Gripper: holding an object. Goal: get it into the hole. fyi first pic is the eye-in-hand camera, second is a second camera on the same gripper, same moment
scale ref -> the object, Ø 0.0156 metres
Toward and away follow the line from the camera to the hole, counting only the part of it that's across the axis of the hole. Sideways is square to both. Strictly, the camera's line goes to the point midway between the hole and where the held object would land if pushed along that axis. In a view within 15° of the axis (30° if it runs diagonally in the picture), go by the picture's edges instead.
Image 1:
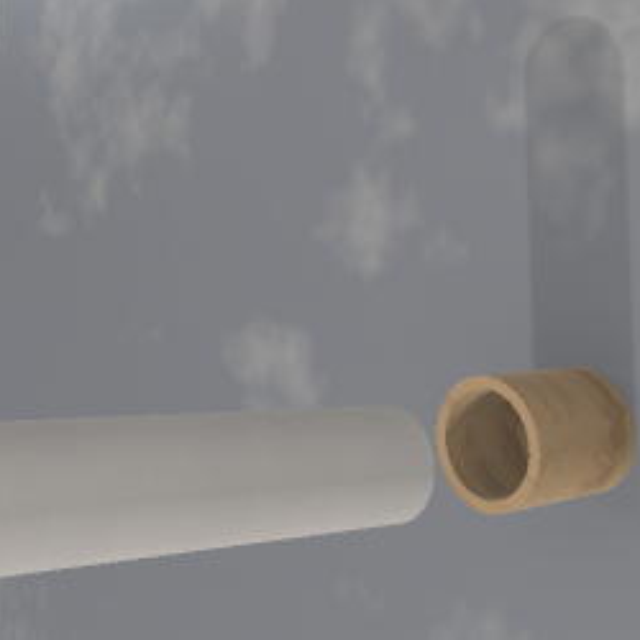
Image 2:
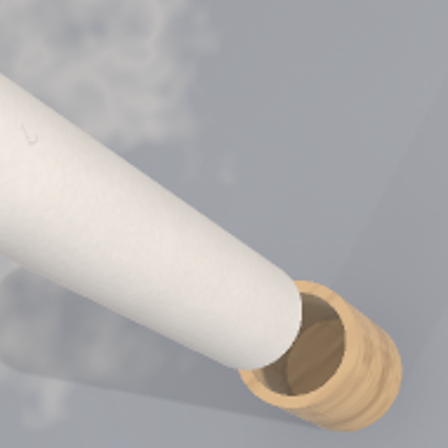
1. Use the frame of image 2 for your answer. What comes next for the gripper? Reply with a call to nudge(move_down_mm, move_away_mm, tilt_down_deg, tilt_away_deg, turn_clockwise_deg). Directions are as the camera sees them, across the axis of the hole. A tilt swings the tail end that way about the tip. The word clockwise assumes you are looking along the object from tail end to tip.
nudge(0.1, 0.7, 0, -3, 0)
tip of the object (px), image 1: (392, 463)
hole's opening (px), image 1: (486, 443)
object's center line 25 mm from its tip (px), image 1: (265, 474)
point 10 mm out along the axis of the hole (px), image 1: (444, 450)
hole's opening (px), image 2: (295, 343)
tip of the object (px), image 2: (250, 315)
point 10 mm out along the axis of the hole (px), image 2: (273, 330)
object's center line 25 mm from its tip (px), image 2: (169, 268)
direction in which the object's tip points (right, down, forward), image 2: [0.27, 0.18, 0.95]
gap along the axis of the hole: 21.4 mm
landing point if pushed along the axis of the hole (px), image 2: (299, 345)
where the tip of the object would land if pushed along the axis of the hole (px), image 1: (485, 448)
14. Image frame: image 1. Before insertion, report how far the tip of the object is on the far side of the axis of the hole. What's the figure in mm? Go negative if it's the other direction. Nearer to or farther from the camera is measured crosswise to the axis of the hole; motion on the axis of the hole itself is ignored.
0.3
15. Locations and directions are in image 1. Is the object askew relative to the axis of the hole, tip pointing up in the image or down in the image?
down
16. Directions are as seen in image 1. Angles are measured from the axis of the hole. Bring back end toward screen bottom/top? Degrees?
Toward screen bottom, 3°
